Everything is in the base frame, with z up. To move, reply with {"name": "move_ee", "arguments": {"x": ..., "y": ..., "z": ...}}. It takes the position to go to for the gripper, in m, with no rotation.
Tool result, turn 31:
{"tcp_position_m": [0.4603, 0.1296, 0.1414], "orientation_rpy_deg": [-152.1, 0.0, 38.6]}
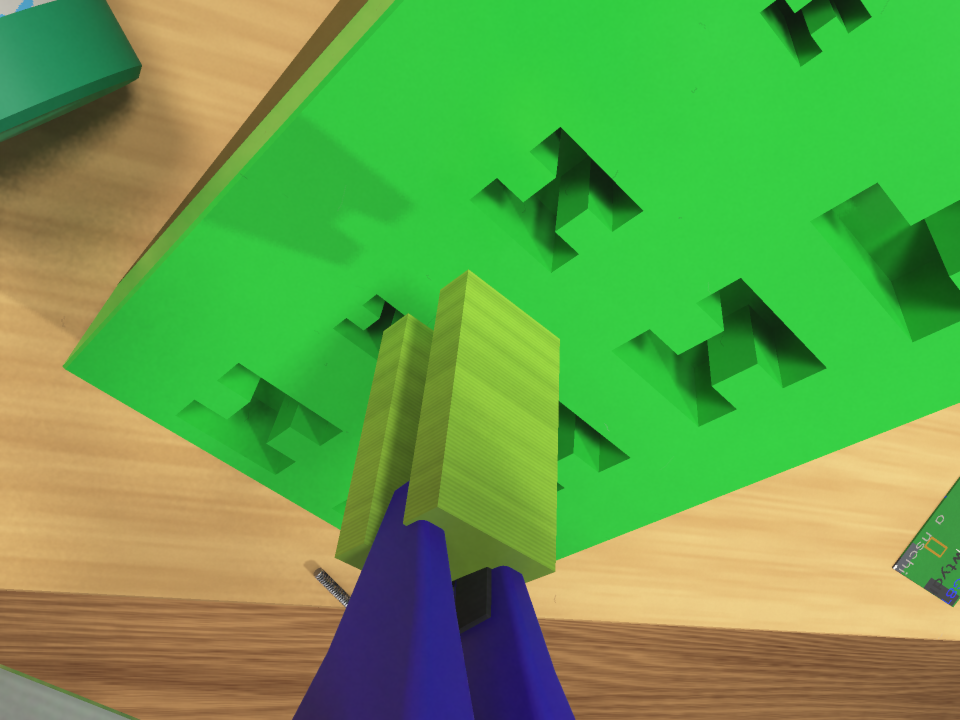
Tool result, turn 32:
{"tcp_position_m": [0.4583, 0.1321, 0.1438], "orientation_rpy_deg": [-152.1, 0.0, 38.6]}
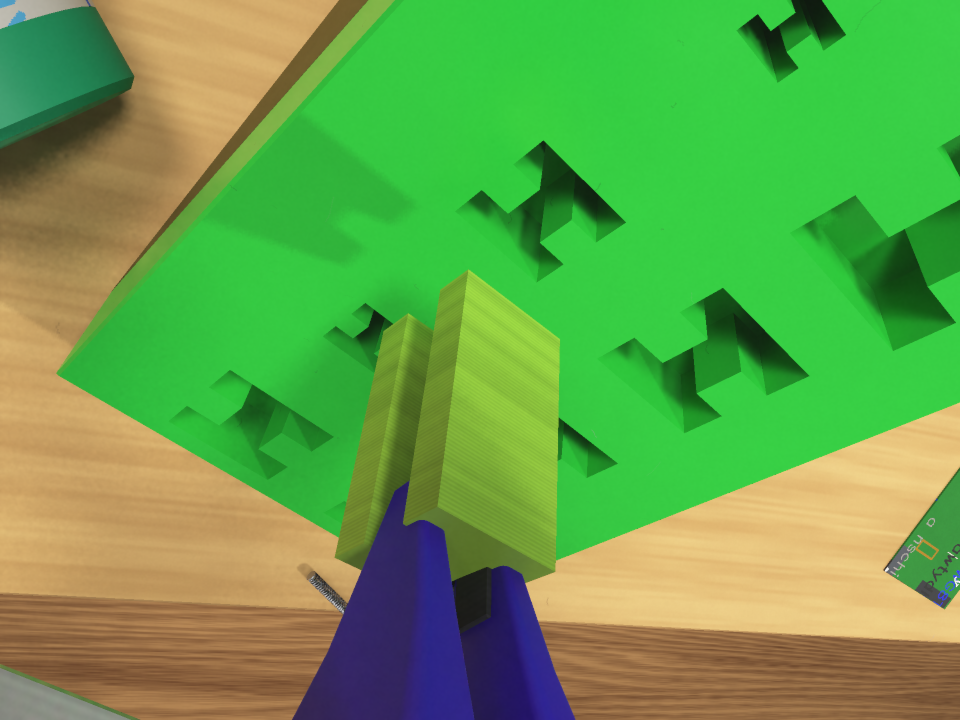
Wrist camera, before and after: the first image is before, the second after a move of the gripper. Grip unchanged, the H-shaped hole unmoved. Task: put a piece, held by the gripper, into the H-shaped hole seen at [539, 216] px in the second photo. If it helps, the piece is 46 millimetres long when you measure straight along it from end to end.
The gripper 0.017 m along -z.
{"name": "move_ee", "arguments": {"x": 0.4583, "y": 0.1321, "z": 0.1268}}
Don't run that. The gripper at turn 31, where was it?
[0.4603, 0.1296, 0.1414]
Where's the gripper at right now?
[0.4583, 0.1321, 0.1438]
